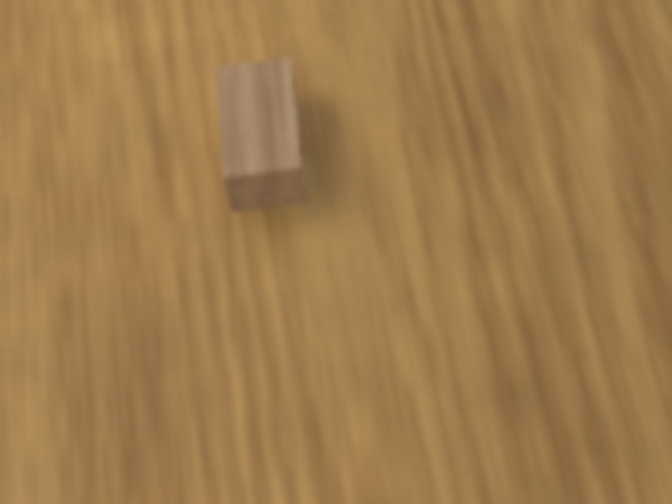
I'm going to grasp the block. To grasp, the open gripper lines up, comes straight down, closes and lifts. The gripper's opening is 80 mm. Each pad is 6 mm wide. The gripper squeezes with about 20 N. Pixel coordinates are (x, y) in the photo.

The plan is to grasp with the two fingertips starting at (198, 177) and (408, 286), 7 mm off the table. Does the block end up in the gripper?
No
